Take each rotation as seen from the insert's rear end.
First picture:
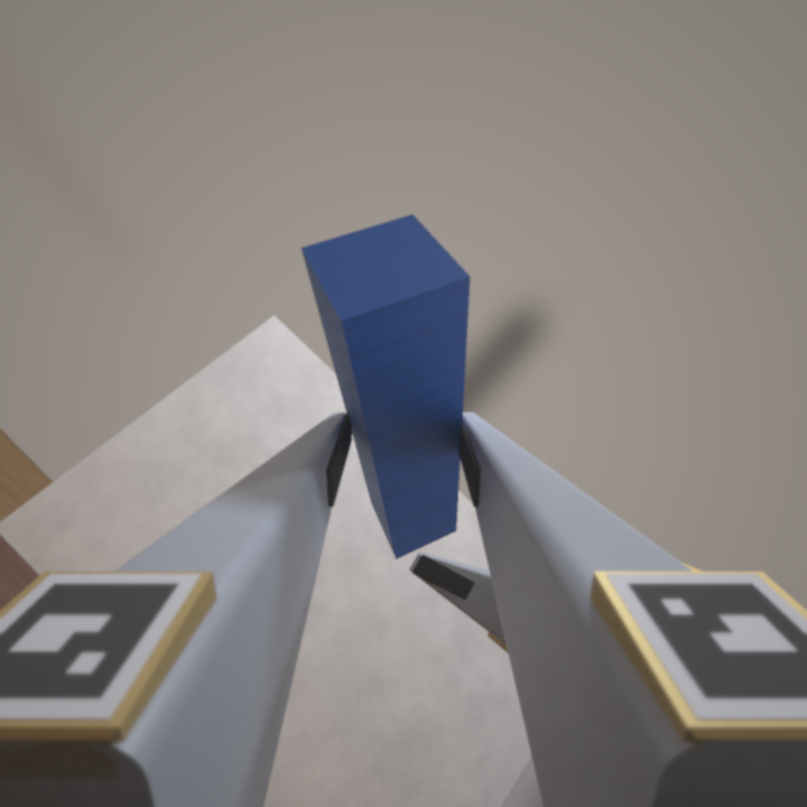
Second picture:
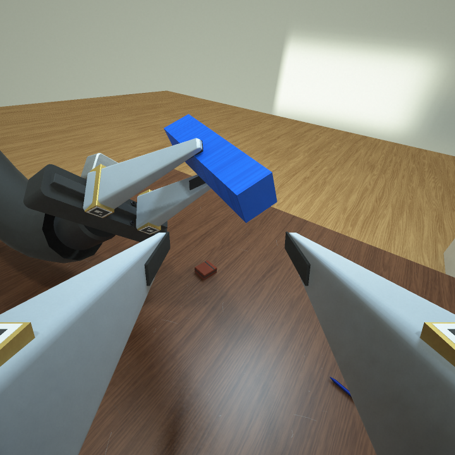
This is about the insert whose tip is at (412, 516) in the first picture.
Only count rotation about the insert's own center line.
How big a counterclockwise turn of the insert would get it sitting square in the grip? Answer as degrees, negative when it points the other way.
-24
